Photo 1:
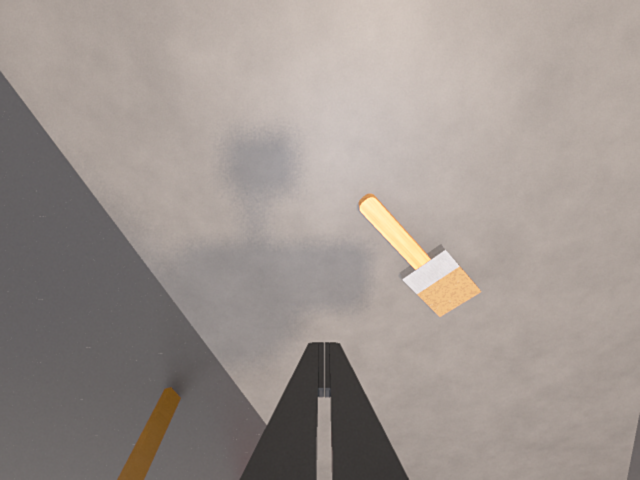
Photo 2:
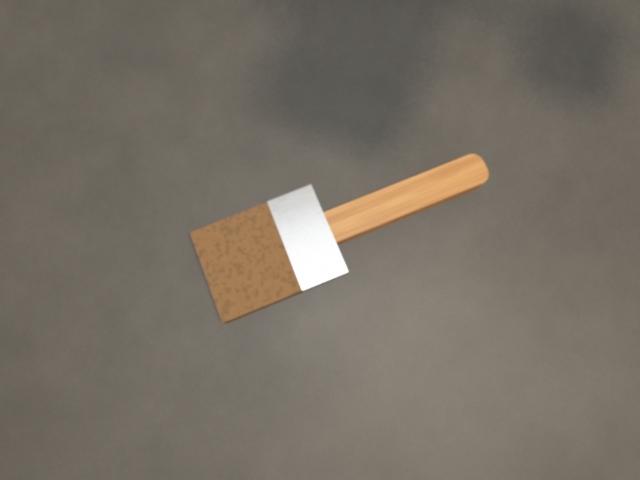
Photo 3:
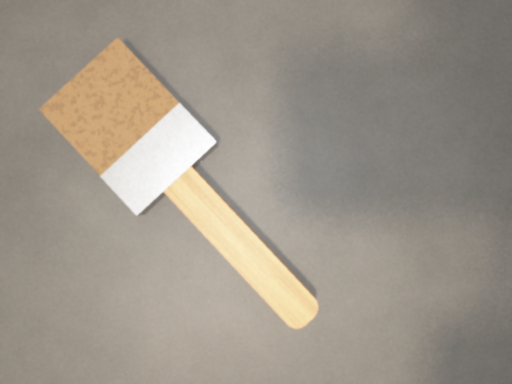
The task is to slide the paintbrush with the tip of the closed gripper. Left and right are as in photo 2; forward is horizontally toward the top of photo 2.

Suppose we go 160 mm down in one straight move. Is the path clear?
Yes
